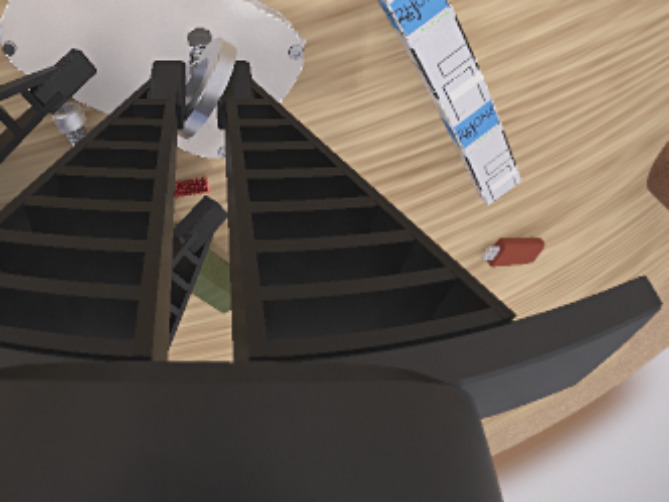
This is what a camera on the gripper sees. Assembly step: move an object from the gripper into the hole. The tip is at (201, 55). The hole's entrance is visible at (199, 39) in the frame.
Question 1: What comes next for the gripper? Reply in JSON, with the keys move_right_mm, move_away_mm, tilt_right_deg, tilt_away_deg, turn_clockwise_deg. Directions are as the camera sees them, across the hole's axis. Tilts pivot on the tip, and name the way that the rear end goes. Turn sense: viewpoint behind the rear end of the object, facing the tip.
{"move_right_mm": 0.0, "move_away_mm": -0.1, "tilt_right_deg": 3, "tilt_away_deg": 2, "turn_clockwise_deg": 0}
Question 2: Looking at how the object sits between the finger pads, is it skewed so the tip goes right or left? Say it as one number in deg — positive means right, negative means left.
0
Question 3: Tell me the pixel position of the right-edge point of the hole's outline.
(211, 38)
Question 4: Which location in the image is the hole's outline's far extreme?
(200, 50)
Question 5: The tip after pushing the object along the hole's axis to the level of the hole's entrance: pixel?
(199, 40)
